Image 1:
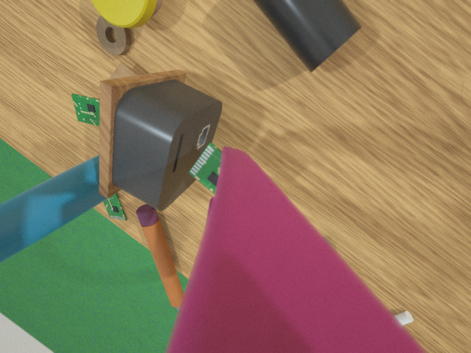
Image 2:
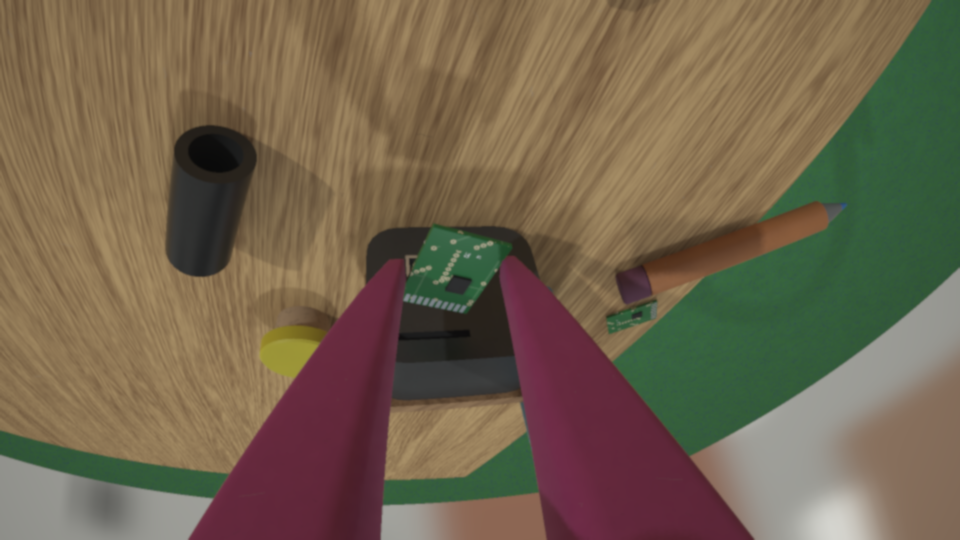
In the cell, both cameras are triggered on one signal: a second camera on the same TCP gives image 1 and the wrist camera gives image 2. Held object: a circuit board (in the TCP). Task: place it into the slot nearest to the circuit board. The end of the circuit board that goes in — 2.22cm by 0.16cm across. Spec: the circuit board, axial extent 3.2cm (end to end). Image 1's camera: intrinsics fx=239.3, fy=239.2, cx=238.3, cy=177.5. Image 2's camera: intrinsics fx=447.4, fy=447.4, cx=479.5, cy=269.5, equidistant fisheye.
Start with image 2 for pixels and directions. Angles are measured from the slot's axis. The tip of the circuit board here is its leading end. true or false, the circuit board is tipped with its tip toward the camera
true

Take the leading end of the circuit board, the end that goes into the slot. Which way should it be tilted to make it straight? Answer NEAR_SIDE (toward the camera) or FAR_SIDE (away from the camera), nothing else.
FAR_SIDE
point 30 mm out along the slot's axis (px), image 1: (229, 181)

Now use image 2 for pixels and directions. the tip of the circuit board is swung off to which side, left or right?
left

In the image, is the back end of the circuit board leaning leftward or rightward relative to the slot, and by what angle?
Rightward, 15°
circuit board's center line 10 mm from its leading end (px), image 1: (213, 170)
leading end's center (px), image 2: (432, 305)

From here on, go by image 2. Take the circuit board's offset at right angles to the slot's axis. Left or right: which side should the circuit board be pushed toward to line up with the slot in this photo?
right

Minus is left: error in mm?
-1.5 mm
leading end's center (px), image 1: (199, 157)
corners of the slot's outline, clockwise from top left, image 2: (397, 332), (469, 329), (470, 337), (397, 340)
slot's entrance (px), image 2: (434, 335)
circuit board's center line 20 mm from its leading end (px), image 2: (456, 264)
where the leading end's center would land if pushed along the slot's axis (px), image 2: (430, 321)

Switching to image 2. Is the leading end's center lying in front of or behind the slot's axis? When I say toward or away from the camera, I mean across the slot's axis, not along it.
behind

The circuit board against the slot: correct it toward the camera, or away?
toward the camera
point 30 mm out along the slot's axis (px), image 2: (441, 277)
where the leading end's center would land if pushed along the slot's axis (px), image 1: (183, 149)
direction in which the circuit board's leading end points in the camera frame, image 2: [-0.41, 0.61, 0.68]

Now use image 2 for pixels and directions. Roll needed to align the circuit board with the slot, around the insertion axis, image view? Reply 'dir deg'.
ccw 5

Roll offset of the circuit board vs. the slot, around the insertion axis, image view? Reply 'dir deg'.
cw 5
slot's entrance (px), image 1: (177, 154)

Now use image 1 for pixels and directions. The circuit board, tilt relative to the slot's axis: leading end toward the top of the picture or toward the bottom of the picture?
up

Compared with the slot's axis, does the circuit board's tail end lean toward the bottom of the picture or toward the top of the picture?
down
